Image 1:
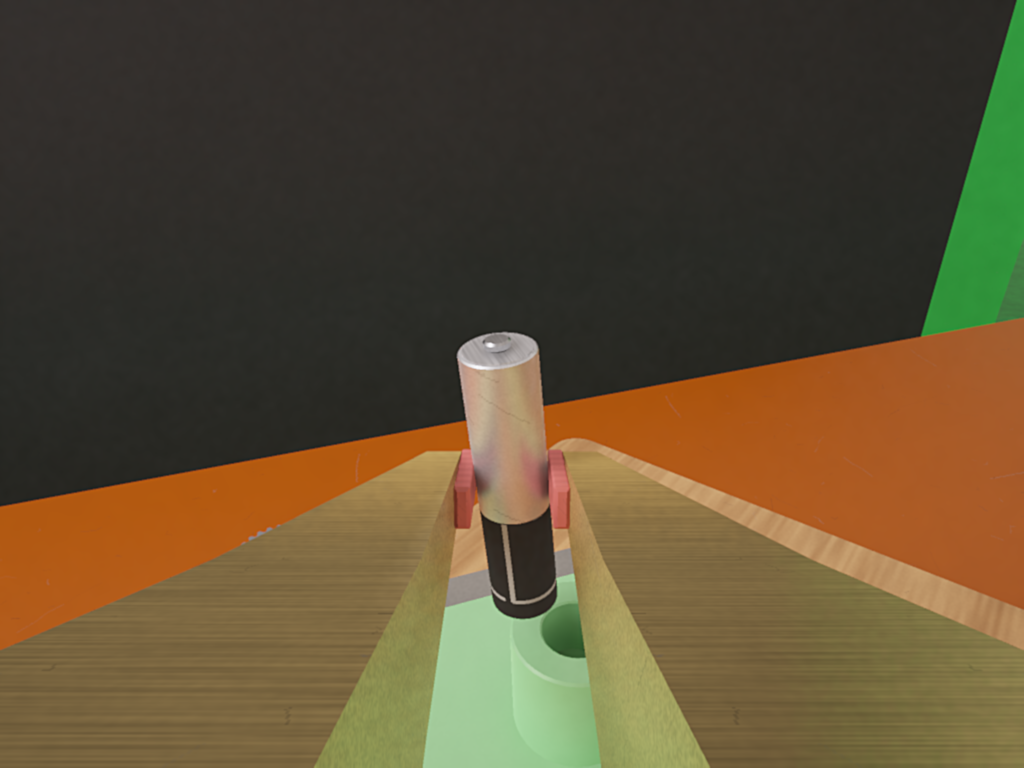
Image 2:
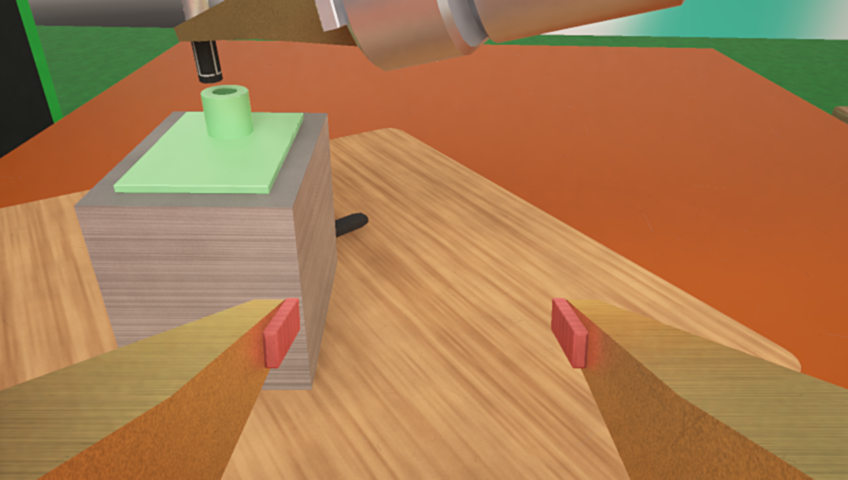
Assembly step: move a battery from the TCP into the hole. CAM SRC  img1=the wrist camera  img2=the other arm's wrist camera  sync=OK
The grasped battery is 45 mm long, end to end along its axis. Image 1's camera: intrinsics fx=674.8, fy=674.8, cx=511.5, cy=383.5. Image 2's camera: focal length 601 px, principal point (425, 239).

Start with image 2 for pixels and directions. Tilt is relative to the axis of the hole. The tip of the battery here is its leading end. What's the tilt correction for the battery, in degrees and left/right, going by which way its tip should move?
2° left
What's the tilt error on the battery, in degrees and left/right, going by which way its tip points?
2° right
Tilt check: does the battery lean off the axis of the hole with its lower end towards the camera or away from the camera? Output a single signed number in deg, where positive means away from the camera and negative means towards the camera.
3
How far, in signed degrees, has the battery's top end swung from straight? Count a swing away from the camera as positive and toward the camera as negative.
-3°
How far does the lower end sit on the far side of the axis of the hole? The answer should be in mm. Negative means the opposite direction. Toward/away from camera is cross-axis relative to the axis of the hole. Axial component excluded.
-6.4
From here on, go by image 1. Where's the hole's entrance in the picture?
(575, 628)
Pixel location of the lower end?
(525, 595)
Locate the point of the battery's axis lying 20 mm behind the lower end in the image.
(513, 495)
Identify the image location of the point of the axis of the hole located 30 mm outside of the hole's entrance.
(579, 480)
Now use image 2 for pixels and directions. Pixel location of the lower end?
(211, 80)
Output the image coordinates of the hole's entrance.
(224, 91)
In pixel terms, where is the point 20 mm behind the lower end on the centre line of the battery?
(202, 35)
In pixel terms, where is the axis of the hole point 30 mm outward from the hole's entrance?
(214, 25)
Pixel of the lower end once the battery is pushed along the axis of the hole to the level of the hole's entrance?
(213, 96)
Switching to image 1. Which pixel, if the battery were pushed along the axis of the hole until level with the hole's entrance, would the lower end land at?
(525, 627)
